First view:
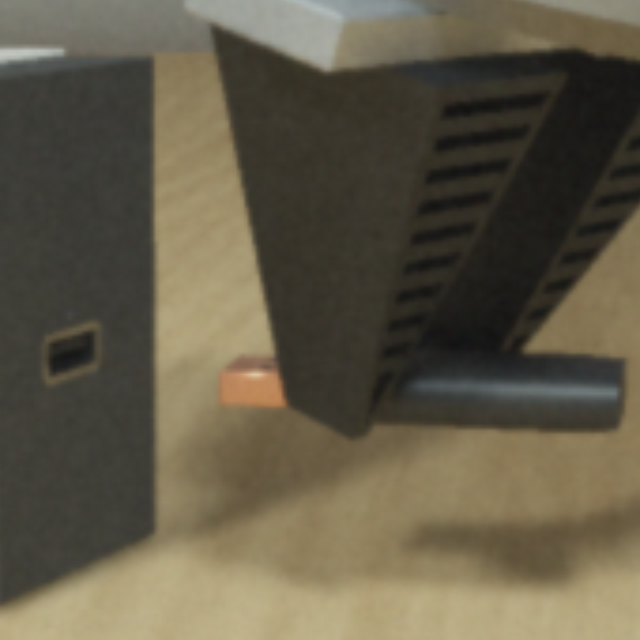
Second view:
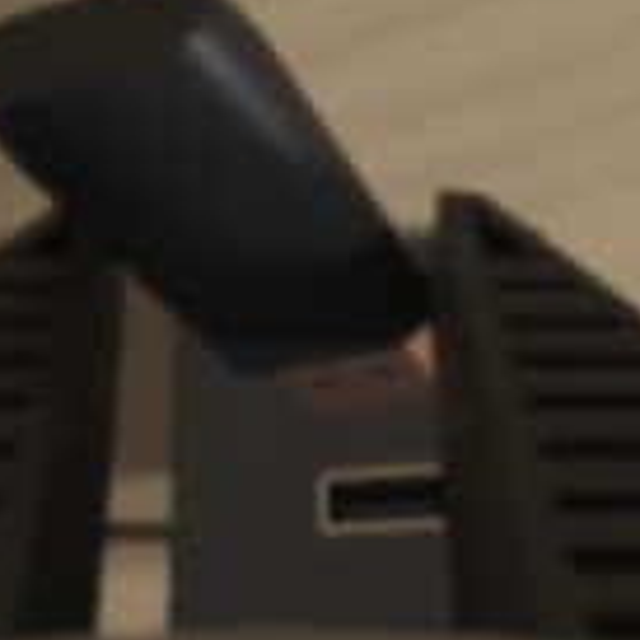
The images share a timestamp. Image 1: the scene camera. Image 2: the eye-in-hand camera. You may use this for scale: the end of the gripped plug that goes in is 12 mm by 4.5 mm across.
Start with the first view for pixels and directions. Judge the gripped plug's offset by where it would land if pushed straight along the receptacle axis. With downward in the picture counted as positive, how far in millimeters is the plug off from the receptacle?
+1.1 mm
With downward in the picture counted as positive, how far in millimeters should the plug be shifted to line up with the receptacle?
-1.1 mm
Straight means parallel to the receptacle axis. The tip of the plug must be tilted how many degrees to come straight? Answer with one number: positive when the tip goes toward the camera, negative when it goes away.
-15°
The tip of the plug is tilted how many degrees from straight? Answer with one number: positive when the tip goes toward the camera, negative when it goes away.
+15°
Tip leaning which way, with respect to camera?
Toward the camera.
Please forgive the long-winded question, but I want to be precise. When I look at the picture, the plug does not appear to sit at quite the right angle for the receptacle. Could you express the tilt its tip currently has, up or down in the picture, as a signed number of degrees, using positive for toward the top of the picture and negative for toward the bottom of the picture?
-4°
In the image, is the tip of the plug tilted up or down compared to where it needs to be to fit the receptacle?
down
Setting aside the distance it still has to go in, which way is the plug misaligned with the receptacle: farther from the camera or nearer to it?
Nearer
